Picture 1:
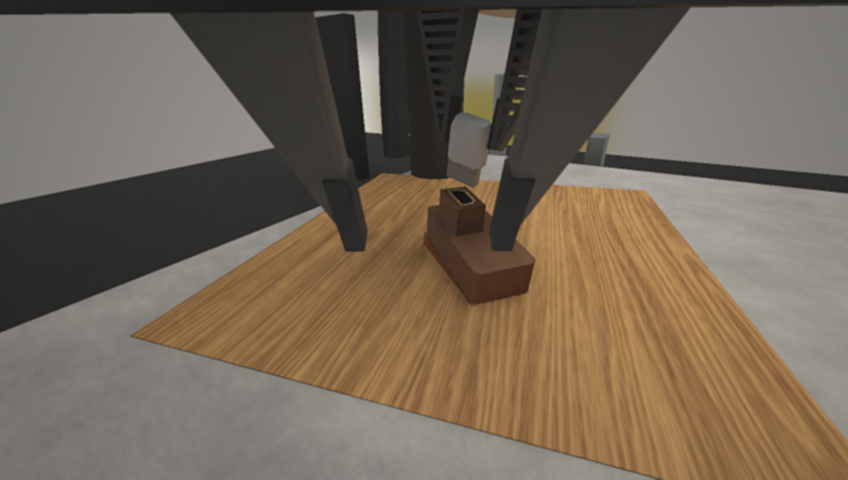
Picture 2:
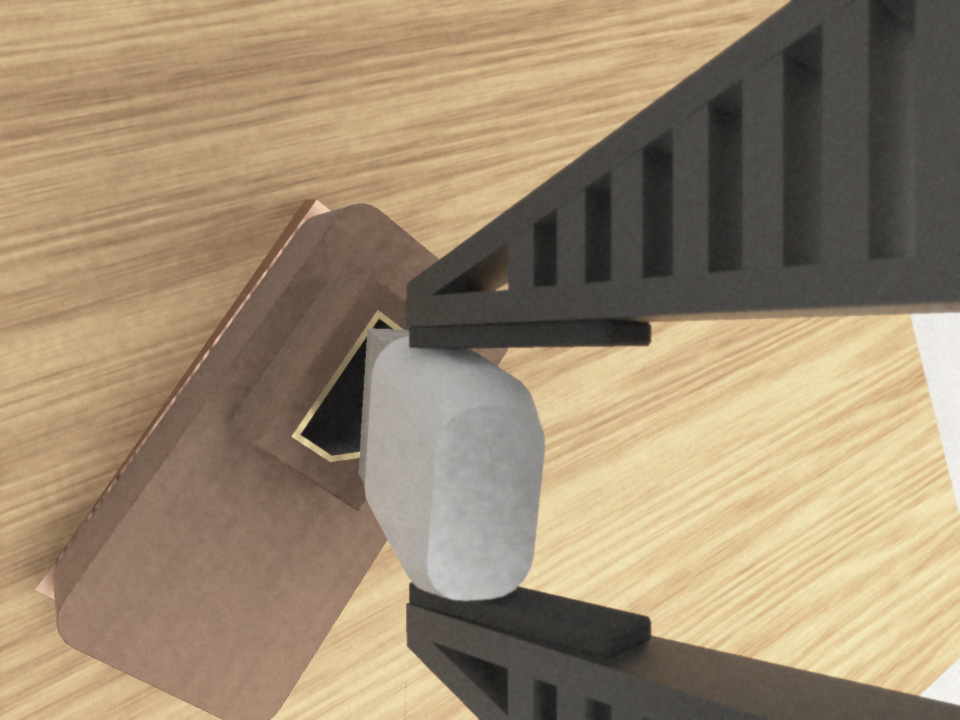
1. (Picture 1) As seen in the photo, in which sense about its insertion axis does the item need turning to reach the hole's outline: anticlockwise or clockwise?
clockwise
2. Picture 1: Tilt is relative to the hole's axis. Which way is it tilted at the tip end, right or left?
left
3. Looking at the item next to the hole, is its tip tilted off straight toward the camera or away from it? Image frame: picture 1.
Its tip is tilted off away from the camera.
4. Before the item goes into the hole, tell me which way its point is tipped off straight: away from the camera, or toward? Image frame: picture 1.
Away
